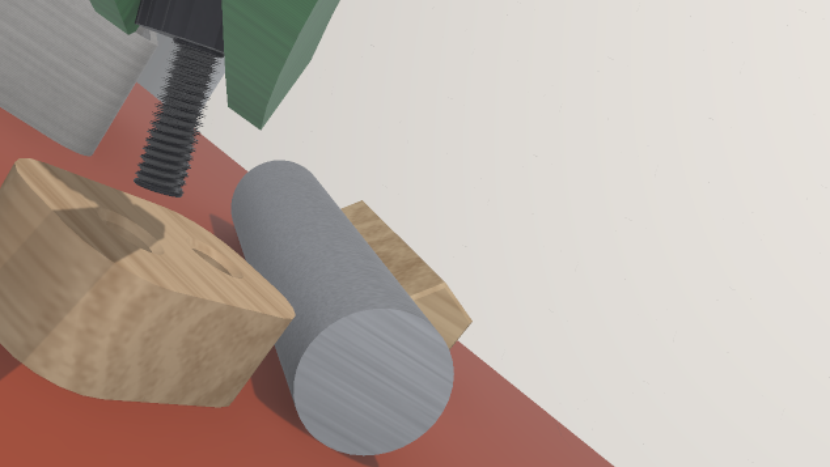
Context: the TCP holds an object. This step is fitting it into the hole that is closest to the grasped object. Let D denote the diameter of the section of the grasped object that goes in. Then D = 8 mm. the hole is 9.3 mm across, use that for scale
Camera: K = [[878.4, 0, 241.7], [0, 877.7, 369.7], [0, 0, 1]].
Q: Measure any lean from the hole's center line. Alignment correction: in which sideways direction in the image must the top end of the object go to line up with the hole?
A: Right
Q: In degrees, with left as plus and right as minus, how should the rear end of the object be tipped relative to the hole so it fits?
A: -16°
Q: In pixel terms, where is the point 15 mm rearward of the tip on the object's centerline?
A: (186, 90)
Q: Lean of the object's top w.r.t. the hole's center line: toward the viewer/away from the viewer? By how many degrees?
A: 3° away
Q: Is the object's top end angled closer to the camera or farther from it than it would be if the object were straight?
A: It's angled farther from the camera.
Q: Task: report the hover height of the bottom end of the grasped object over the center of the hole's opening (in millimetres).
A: 8
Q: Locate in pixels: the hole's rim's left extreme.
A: (105, 214)
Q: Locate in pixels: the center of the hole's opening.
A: (131, 231)
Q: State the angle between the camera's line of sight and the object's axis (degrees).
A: 83
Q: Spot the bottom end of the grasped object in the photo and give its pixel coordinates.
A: (157, 189)
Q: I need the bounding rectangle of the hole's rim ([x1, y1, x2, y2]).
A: [104, 213, 156, 249]
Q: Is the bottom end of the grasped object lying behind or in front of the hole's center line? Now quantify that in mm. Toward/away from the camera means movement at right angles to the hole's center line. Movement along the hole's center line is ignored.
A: 0 mm
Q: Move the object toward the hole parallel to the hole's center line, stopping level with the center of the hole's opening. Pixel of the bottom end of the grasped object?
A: (131, 231)
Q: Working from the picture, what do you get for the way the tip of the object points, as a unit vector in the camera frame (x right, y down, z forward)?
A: [-0.31, 0.91, 0.29]
